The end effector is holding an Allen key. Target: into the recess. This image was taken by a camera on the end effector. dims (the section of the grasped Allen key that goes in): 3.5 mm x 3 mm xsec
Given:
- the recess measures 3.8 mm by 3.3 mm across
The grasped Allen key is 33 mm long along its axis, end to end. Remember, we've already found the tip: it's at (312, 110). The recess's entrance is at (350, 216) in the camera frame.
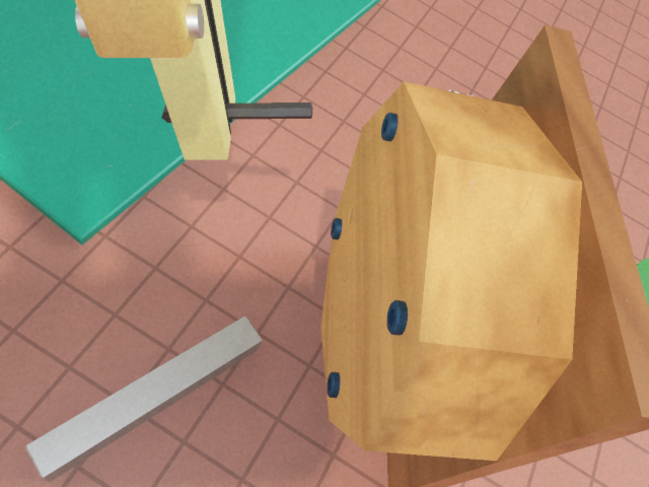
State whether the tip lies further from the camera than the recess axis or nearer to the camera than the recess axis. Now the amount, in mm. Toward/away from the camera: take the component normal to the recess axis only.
further, 8 mm
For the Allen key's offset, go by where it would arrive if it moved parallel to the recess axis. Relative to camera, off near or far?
Far
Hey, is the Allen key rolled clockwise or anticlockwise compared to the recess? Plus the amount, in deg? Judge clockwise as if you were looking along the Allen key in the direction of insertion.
Unclear from this view: somewhere between 17° clockwise and 12° anticlockwise. A closer look or another angle would help.
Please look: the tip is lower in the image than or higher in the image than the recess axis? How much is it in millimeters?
higher, 20 mm
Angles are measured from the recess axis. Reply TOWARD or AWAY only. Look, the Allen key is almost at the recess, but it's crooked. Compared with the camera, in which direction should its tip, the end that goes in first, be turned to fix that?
AWAY
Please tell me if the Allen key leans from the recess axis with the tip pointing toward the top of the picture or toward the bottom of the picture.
up
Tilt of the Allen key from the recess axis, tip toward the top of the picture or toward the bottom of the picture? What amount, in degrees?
up, 10°
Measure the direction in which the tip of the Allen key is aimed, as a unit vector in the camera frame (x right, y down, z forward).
[1.00, 0.01, -0.09]
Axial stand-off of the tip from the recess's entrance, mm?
11 mm
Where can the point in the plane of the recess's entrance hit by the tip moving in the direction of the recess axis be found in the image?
(359, 119)
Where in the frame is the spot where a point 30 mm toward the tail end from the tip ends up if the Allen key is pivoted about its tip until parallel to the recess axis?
(167, 82)
